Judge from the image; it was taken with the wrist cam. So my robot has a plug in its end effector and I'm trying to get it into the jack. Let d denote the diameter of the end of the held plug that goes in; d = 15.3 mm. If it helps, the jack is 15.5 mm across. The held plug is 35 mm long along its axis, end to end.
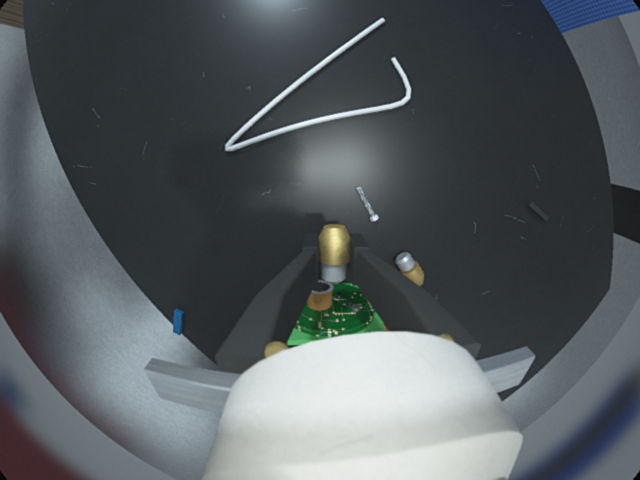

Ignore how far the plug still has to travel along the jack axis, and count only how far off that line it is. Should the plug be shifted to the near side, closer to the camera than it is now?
No
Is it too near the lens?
Yes
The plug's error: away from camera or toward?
Toward the camera.
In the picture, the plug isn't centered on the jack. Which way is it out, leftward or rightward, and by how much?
Rightward, 9.6 mm
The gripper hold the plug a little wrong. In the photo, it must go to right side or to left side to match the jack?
Left side
